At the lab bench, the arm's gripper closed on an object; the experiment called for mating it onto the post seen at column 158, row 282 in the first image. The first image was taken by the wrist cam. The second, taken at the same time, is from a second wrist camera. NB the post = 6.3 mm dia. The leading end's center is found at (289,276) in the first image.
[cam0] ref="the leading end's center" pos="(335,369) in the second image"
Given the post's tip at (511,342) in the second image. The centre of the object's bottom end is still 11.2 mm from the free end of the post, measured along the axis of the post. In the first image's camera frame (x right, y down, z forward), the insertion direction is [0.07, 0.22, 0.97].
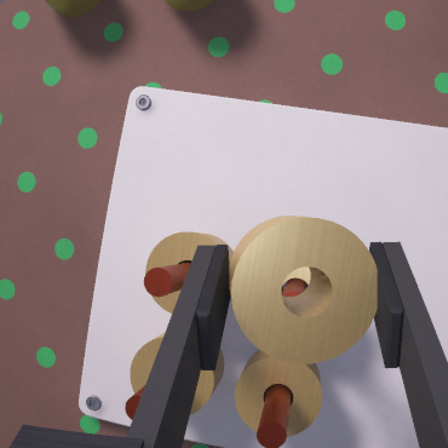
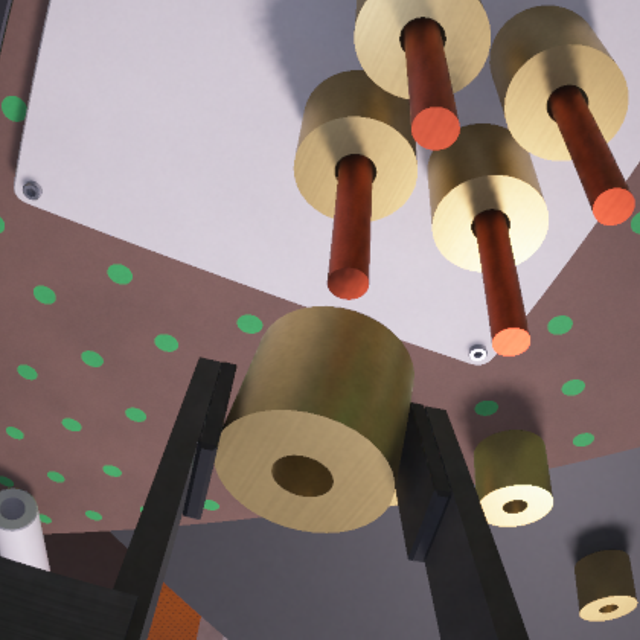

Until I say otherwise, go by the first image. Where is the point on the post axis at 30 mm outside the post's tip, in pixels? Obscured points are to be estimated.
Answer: (113,293)
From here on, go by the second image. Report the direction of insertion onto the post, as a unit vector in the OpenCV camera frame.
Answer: [0.13, -0.57, 0.81]
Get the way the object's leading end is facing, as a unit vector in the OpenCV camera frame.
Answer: [0.26, -0.48, 0.84]
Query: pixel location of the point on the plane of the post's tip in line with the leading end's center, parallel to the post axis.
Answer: (339,316)
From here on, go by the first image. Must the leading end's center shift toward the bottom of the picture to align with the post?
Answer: yes
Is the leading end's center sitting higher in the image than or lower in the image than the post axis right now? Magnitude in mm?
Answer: higher, 2.4 mm
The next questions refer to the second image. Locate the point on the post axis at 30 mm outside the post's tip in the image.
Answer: (533,499)
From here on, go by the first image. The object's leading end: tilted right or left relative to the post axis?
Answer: left
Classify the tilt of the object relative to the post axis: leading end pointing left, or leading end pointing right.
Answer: left
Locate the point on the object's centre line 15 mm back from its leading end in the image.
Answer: (301,286)
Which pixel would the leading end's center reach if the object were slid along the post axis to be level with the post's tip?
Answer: (291,273)
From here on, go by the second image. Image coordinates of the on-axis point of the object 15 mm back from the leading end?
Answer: (312,443)
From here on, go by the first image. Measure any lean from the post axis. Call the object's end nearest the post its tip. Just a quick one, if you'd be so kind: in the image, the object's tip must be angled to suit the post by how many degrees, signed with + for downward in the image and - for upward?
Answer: +4°
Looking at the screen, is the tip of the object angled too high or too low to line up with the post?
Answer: Too high
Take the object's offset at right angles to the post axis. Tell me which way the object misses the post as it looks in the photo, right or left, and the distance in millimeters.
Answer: Right, 28.0 millimeters
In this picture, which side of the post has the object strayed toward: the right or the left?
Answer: It has strayed toward the right.
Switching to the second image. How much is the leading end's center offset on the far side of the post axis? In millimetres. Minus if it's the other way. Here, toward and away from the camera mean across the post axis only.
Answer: -7.7
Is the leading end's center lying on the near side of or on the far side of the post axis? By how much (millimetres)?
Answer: near side, 7.7 mm
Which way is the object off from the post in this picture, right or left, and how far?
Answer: Left, 27.0 mm
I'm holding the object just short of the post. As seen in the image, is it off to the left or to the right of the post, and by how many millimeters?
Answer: To the left, 27.0 mm
